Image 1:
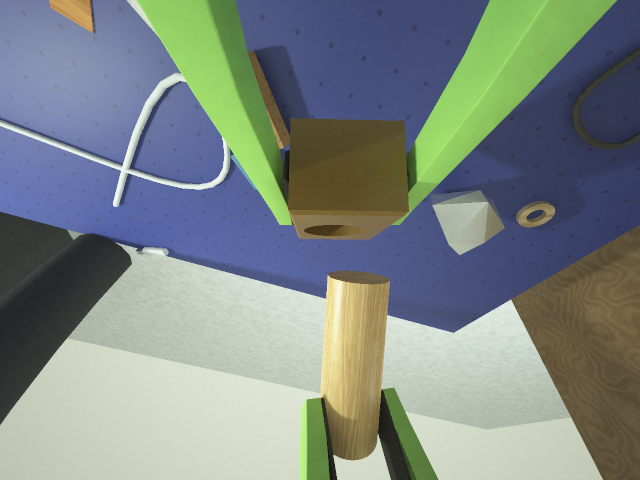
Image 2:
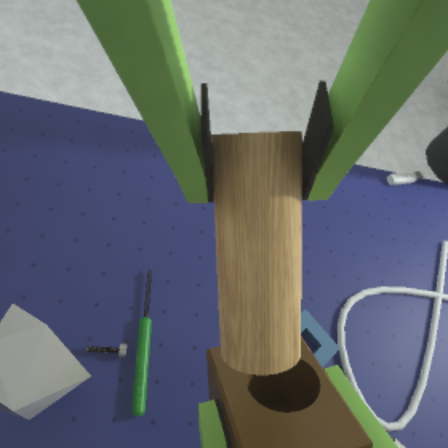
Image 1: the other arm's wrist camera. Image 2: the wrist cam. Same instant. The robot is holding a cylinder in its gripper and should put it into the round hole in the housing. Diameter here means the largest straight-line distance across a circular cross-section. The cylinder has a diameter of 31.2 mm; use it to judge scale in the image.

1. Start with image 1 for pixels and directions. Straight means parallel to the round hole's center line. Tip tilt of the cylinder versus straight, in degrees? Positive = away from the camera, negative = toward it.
-12°
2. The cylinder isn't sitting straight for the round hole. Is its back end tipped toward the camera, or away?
Away
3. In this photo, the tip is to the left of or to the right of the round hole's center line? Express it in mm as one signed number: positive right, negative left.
13
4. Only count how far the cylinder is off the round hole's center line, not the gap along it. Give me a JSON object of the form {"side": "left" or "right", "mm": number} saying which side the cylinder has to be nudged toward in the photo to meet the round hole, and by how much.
{"side": "left", "mm": 13}
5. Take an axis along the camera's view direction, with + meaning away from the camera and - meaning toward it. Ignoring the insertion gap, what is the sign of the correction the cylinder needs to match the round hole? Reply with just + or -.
+
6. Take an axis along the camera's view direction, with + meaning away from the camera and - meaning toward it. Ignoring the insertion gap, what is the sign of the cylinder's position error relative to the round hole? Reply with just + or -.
-
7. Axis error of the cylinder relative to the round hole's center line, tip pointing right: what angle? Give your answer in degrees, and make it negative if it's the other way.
4
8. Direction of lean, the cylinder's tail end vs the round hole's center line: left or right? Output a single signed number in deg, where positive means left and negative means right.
4
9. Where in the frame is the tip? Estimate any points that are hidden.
(358, 276)
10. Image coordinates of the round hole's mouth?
(333, 231)
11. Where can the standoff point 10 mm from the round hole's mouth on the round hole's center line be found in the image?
(333, 249)
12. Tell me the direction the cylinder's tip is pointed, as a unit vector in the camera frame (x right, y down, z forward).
[0.06, -1.00, -0.06]
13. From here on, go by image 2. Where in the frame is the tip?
(260, 350)
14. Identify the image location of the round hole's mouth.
(282, 380)
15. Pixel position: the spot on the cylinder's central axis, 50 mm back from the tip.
(258, 227)
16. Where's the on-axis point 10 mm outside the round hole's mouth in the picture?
(283, 363)
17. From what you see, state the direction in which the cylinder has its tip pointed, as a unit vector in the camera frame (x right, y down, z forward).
[0.04, 0.97, 0.22]
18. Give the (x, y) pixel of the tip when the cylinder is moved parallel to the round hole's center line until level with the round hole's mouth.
(259, 395)
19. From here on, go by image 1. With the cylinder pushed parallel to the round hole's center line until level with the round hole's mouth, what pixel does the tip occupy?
(357, 229)
